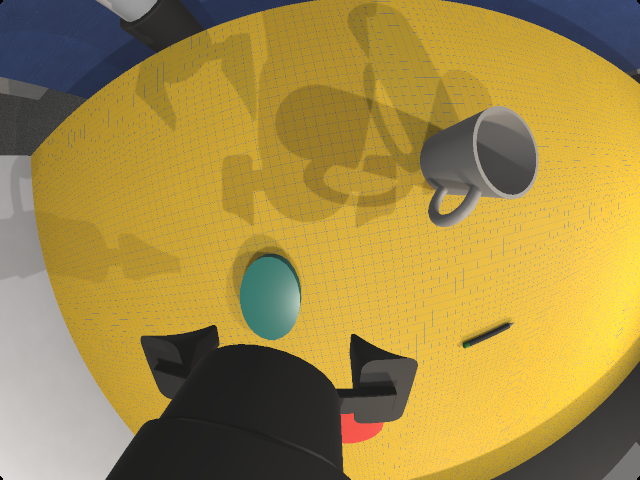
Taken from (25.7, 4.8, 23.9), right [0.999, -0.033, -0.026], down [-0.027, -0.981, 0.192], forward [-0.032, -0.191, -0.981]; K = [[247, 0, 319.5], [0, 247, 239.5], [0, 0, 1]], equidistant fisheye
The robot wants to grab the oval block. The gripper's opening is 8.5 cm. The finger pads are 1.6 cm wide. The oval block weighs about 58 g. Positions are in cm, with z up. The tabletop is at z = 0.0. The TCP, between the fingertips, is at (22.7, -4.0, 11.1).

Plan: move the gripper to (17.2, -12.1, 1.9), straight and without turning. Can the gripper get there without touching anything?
Yes
